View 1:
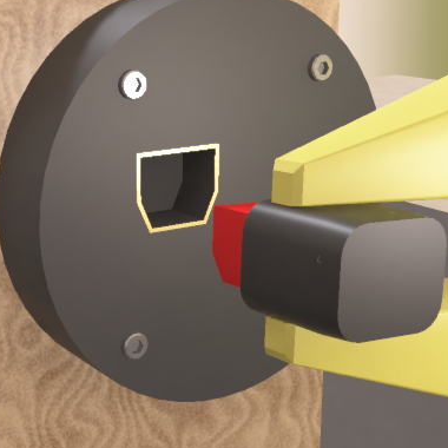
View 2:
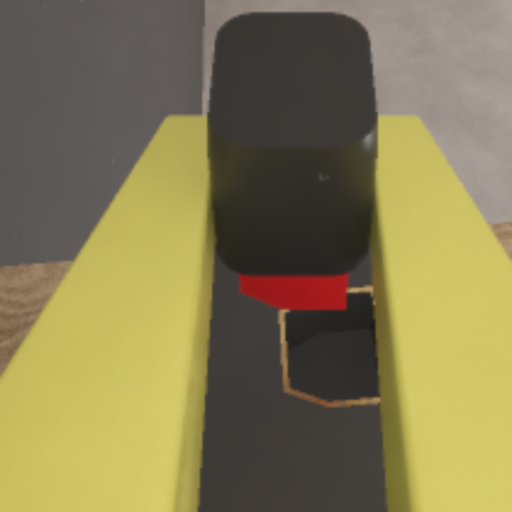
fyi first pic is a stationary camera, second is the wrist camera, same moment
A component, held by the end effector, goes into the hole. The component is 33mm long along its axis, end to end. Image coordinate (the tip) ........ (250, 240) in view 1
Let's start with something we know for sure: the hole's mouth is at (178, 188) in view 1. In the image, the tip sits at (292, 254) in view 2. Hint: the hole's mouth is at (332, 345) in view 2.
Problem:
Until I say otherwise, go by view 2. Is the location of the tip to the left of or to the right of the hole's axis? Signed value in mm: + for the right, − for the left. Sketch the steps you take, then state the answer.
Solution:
Tip at (292, 254), hole at (332, 345)
Gap along the axis ≈ 22.8 mm
Pushed straight in, it lands at (300, 344)
Its miss has a component of 32.2 px to the left
Scale that way ≈ 6.75 px/mm
Offset = 32.2 / 6.75 = 4.8 mm
=> -4.8

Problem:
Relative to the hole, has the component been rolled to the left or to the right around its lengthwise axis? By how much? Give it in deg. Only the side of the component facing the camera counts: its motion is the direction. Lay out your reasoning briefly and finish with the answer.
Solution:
Across its tip, its midline runs from (242, 254) to (342, 254)
Matched to the hole, that would run from (242, 257) to (342, 251)
So it's rolled about 4° to the left
=> 4° left
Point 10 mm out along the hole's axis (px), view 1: (209, 198)
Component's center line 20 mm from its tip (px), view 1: (330, 262)
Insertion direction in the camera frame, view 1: [-0.48, -0.23, 0.85]
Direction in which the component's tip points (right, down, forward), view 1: [-0.49, -0.18, 0.86]
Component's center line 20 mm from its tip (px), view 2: (292, 155)
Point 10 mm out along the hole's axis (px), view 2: (331, 308)
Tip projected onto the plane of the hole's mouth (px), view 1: (175, 213)
